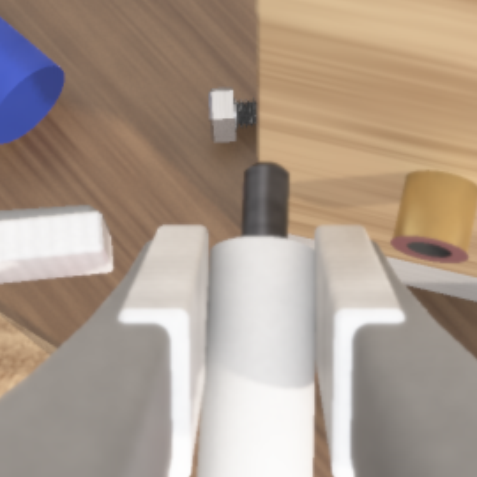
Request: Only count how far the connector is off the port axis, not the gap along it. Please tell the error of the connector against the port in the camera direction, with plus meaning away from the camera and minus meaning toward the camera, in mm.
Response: -19.9 mm
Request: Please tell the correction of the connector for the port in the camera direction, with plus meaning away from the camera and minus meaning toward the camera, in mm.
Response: +19.9 mm
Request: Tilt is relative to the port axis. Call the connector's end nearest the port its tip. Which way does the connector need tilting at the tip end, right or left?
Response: Right
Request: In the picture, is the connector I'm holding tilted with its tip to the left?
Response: Yes
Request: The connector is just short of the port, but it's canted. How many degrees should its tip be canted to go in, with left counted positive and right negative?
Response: -12°
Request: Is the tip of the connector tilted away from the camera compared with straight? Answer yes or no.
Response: yes
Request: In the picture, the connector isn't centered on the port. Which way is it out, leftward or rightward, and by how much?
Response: Leftward, 22.2 mm
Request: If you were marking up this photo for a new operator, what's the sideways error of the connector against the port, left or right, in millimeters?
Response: Left, 22.2 mm
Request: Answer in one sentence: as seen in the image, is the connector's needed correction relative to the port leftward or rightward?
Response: Its needed correction is rightward.
